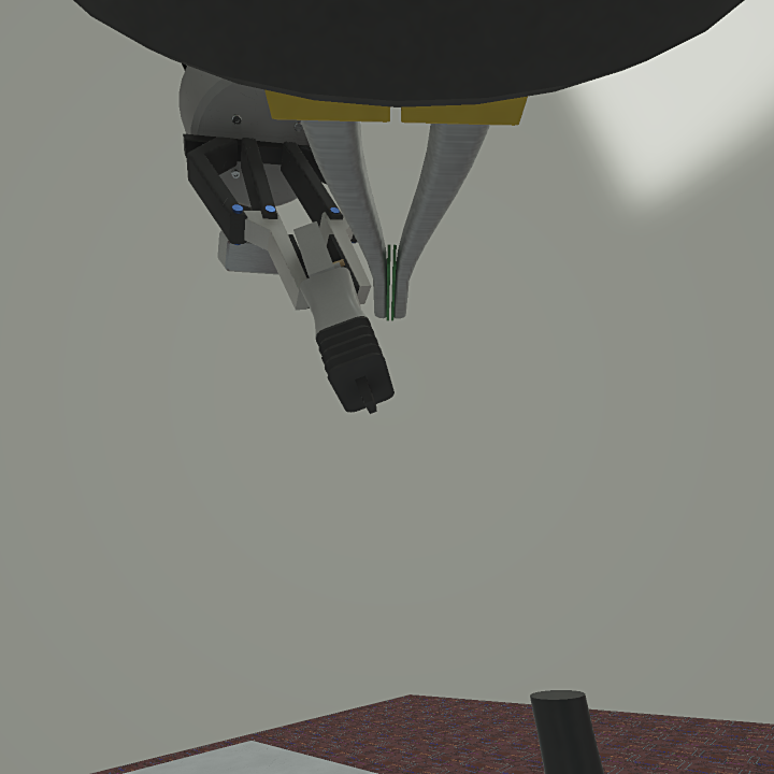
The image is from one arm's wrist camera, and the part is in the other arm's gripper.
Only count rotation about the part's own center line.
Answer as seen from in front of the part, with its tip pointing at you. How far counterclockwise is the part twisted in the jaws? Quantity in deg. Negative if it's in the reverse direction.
27
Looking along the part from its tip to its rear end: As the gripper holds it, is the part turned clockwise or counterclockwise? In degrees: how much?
counterclockwise, 27°
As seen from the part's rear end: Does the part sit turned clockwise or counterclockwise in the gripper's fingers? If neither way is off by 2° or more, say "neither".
clockwise
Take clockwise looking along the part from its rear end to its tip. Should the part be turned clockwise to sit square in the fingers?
no
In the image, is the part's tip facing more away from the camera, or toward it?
toward
